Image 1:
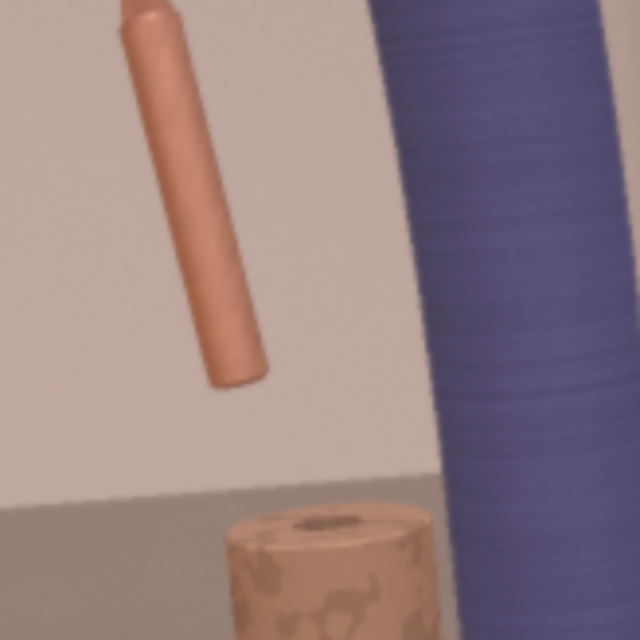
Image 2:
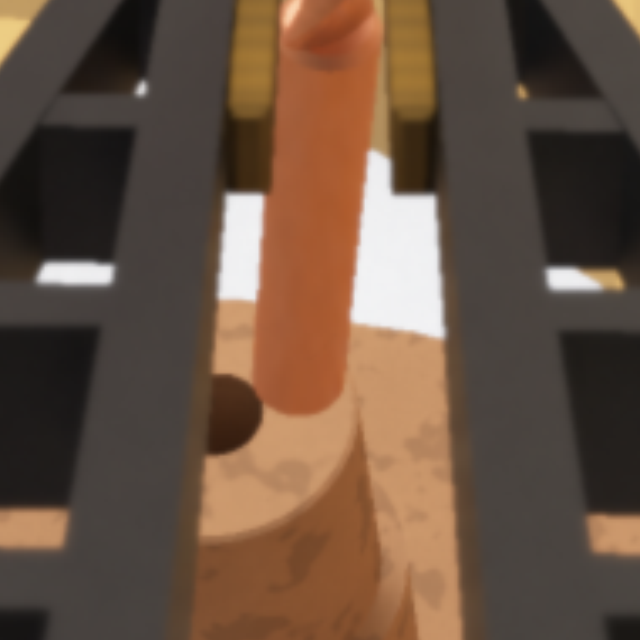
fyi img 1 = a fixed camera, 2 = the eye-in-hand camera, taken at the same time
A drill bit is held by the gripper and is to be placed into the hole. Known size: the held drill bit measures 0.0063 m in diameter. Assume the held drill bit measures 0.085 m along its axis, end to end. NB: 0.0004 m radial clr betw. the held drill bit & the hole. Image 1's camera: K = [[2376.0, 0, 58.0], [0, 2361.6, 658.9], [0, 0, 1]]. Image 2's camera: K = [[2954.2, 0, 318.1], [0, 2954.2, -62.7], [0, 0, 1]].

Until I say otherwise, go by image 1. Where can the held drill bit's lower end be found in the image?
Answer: [240, 383]

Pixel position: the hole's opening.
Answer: [327, 523]

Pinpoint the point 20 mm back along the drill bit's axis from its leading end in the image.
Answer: [192, 193]

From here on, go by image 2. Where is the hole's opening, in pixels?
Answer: [215, 414]

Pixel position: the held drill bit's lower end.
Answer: [297, 381]

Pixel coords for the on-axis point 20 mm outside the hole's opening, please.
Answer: [180, 255]

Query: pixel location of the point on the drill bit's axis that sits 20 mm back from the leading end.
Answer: [312, 207]

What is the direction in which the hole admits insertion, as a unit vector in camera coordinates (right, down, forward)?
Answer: [0.09, 0.66, 0.75]

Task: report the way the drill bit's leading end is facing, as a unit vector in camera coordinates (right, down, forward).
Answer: [-0.05, 0.66, 0.75]

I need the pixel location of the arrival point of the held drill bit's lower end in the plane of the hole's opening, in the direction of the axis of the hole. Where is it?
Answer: [317, 491]

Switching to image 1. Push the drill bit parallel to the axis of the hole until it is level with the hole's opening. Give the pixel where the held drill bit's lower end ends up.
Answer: [254, 518]

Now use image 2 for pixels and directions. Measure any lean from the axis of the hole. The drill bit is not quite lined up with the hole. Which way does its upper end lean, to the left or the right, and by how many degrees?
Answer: To the right, 8°

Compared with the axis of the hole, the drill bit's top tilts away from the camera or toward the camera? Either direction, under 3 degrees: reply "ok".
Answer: ok

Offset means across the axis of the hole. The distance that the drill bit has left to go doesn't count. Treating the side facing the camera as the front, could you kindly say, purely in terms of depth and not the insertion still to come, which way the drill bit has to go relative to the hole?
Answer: Toward the back

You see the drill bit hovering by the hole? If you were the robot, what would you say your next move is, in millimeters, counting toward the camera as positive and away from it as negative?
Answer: -8 mm

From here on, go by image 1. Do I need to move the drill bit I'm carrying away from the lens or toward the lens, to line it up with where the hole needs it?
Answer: I need to move it toward the lens.

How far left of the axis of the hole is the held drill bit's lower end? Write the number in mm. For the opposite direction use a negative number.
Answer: 7
